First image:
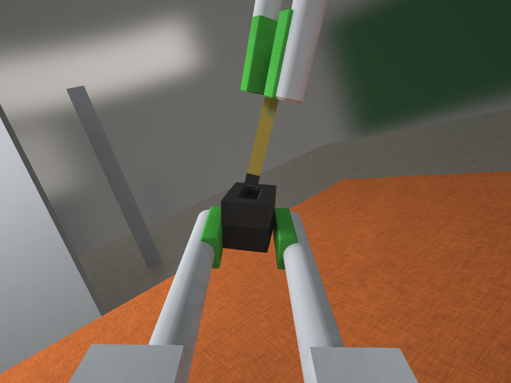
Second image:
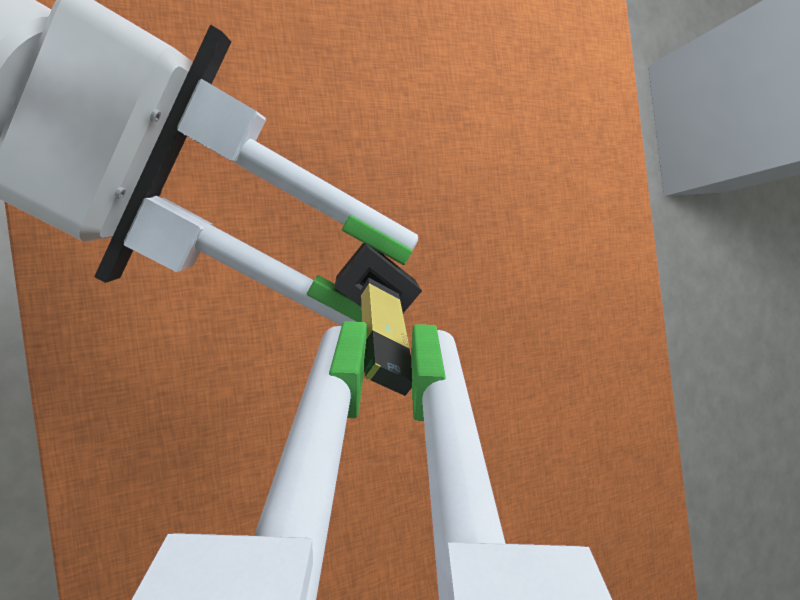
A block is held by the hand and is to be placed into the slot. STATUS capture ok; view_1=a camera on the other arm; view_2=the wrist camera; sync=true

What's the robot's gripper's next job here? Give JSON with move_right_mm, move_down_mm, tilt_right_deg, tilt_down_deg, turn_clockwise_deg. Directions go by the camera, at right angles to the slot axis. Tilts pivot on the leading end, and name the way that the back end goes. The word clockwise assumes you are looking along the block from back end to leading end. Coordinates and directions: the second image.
{"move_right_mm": -0.1, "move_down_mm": 0.1, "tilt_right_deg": 0, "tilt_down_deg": -13, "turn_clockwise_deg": 8}

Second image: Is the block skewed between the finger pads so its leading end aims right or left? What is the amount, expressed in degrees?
left, 5.5°

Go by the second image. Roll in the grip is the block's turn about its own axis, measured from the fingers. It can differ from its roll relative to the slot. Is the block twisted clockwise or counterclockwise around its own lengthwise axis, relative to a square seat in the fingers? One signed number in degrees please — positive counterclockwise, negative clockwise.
-30.4
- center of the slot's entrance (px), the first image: (251, 192)
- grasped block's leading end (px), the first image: (251, 183)
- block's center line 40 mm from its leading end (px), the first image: (271, 100)
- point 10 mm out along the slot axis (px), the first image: (251, 172)
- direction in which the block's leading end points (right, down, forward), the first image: [-0.23, 0.95, 0.19]
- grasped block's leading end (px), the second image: (379, 291)
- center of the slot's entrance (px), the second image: (378, 289)
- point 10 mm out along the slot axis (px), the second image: (380, 294)
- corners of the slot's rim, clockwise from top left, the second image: (369, 271), (398, 293), (387, 306), (359, 284)
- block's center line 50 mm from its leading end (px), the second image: (388, 361)
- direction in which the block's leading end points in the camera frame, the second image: [-0.09, -0.46, 0.88]
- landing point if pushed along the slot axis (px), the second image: (379, 288)
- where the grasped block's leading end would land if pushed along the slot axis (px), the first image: (250, 192)

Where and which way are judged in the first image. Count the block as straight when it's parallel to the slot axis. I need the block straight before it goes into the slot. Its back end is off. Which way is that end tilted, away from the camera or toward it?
Away from the camera.
